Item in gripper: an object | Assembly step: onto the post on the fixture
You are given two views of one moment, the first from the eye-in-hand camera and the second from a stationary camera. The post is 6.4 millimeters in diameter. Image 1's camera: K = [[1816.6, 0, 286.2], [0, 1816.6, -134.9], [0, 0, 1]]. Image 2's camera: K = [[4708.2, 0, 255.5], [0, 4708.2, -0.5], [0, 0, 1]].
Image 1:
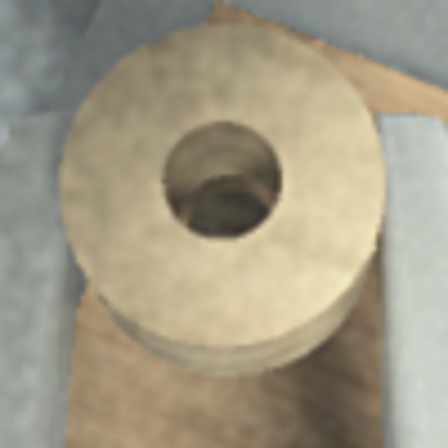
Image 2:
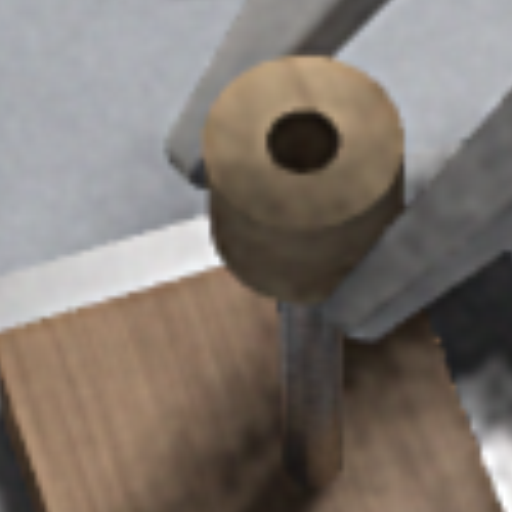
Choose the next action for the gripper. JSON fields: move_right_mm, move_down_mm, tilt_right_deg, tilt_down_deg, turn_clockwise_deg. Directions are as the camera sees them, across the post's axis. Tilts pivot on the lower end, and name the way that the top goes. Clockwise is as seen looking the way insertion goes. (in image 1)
{"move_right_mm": 0.0, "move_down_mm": 0.1, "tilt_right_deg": -2, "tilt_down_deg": 0, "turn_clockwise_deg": 0}

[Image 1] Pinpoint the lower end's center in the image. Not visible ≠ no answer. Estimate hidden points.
(229, 227)

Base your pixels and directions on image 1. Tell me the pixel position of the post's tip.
(232, 238)

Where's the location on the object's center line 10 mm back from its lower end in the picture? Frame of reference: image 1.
(224, 195)

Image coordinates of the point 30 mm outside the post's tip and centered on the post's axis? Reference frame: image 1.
(200, 130)

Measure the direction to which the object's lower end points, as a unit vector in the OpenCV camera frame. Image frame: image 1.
[0.00, 0.37, 0.93]

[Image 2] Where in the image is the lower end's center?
(307, 219)

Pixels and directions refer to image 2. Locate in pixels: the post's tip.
(308, 236)

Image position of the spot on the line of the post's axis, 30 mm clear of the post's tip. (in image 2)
(304, 76)

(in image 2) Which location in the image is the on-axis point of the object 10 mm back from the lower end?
(304, 166)

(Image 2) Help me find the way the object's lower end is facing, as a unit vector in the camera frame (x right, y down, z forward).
[0.04, 0.54, 0.84]

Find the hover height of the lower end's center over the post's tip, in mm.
3.4

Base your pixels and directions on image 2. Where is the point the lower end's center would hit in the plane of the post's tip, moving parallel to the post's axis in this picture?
(307, 236)

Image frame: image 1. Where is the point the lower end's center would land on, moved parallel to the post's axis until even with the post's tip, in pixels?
(232, 237)
